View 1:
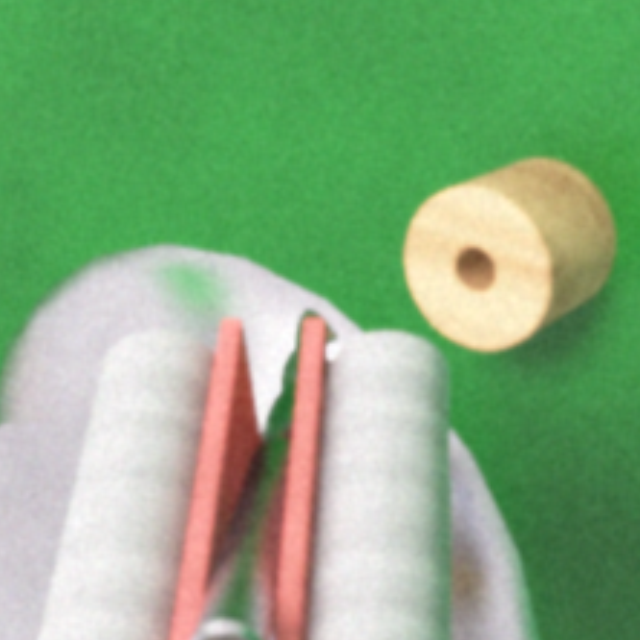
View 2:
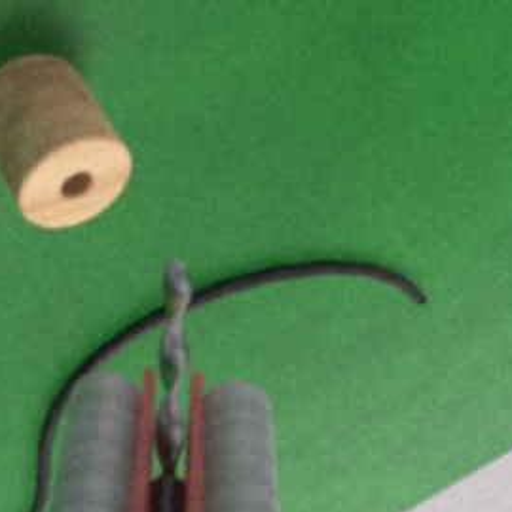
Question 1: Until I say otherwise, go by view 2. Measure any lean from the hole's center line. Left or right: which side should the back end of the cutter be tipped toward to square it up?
Right

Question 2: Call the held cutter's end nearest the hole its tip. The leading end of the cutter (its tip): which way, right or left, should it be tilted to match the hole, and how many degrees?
Left, 31°

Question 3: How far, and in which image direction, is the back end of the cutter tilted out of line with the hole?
31° to the left

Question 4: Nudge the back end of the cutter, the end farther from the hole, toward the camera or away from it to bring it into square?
Away from it

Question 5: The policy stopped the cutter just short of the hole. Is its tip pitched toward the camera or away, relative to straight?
Its tip is pitched away from the camera.

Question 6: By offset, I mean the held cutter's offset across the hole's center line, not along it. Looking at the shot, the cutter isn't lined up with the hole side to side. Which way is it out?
Right

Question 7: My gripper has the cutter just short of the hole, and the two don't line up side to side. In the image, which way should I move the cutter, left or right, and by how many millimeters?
Left, 6.1 mm
